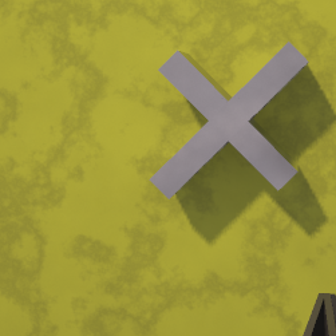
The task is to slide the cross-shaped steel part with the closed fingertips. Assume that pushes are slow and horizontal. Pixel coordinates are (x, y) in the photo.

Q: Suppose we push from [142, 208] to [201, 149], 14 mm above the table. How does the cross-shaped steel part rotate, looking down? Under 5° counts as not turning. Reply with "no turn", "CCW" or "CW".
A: no turn
